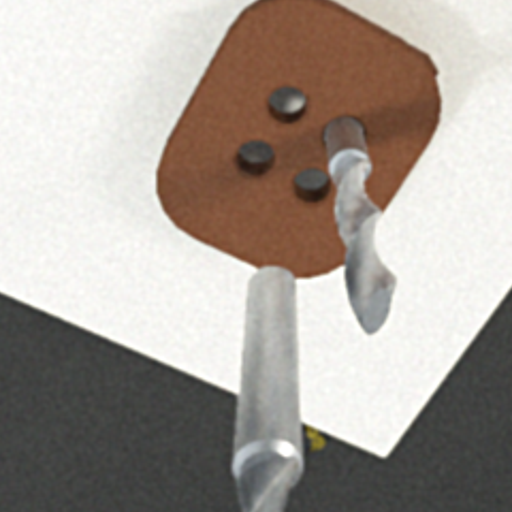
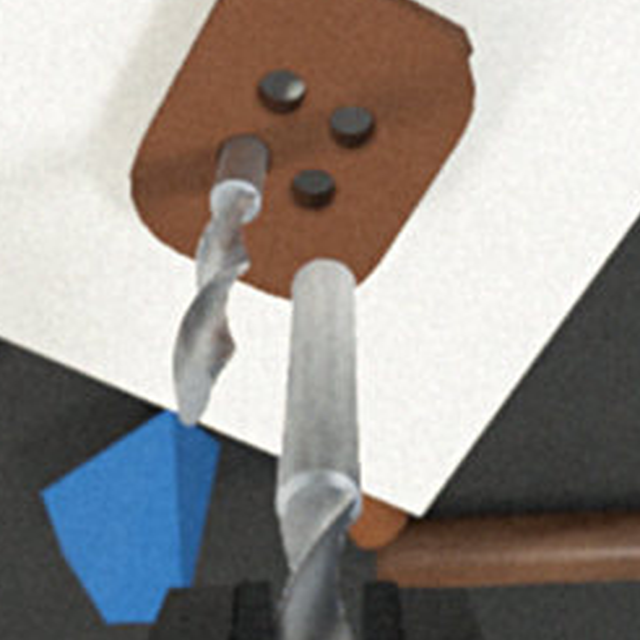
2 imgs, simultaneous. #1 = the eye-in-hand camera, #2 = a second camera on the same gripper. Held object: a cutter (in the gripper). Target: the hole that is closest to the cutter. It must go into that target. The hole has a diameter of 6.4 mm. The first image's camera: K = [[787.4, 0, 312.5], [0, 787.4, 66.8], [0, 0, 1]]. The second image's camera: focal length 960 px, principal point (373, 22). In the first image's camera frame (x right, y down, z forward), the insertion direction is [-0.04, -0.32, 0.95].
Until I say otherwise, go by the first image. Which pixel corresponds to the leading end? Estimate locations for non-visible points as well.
(272, 285)

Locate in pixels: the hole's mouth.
(255, 159)

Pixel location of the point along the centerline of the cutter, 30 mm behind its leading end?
(267, 488)

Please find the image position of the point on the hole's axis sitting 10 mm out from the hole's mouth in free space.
(253, 187)

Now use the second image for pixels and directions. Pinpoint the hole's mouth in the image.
(351, 130)

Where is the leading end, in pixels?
(324, 283)

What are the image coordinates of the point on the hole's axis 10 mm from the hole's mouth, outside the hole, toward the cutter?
(352, 163)

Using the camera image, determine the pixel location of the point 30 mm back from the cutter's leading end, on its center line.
(318, 529)

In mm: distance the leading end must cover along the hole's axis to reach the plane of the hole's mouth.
36.0 mm

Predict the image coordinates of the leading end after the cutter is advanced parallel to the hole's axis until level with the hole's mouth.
(327, 130)

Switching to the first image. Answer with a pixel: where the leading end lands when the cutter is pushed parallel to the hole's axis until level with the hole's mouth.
(275, 159)

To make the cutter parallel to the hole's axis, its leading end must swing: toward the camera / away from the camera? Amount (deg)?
0 degrees

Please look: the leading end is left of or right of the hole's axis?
right

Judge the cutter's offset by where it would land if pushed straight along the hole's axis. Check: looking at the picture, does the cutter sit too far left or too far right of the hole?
Too far right

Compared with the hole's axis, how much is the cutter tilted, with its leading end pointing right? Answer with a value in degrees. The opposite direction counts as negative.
0
